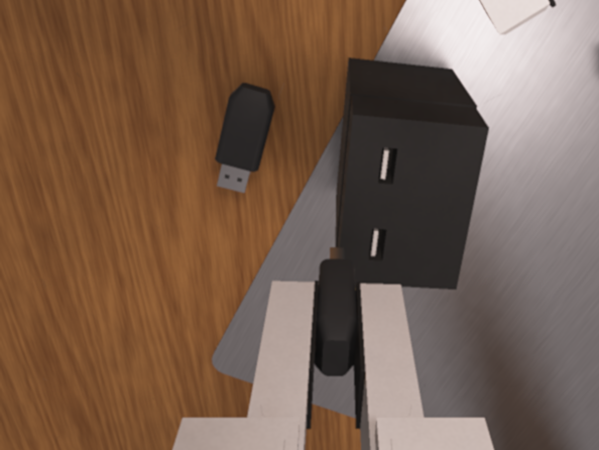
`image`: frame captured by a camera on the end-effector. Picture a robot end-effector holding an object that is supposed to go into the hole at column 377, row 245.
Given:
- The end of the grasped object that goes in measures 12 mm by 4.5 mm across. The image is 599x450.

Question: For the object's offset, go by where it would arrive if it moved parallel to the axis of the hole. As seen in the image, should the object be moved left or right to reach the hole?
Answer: Right

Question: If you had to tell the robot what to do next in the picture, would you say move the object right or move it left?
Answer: I'd say move it right.

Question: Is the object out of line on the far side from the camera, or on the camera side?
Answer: On the far side from the camera, 1.5 mm.

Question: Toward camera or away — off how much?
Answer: 1.5 mm away from the camera.

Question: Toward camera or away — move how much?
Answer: 1.5 mm toward the camera.
